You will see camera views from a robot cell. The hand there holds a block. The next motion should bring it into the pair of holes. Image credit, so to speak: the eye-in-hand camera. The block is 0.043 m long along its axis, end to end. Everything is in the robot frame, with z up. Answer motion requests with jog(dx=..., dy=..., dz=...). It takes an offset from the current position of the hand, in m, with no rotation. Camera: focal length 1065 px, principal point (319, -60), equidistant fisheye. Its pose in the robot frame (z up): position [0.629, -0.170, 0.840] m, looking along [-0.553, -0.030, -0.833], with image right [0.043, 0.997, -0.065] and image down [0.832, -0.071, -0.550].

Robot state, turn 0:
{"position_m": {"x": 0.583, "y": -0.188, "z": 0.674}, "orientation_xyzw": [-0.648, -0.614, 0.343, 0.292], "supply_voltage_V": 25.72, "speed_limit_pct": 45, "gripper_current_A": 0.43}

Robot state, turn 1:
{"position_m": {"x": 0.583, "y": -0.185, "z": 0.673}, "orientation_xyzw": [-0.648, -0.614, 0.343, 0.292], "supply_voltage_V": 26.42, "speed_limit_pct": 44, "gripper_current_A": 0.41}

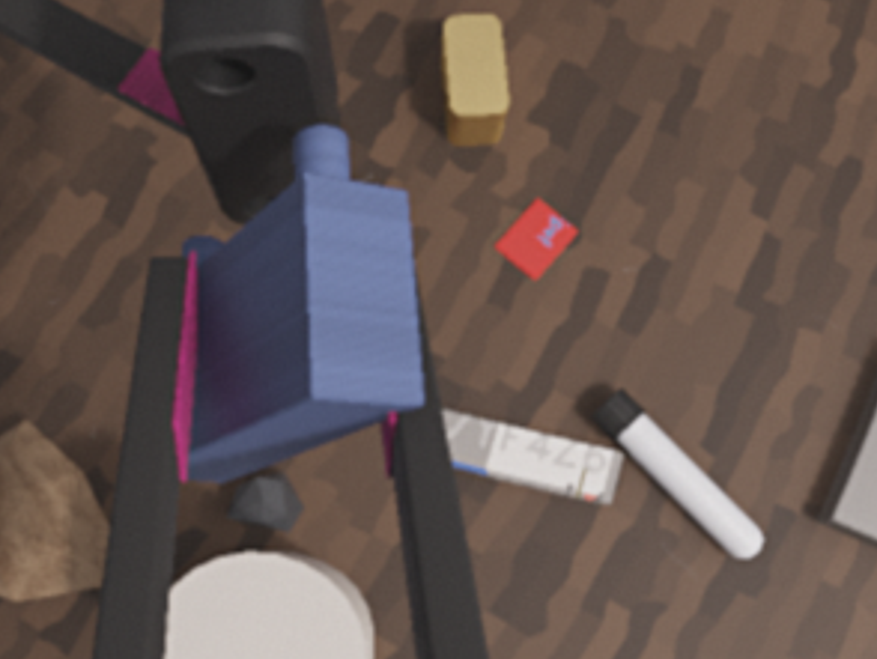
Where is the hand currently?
{"x": 0.583, "y": -0.185, "z": 0.673}

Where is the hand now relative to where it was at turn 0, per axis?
{"x": 0.000, "y": 0.003, "z": -0.001}

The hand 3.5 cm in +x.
jog(dx=0.035, dy=0.000, dz=0.000)

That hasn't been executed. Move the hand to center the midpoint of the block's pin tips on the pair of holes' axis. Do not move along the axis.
jog(dx=0.000, dy=-0.001, dz=0.004)

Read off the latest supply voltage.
26.42 V
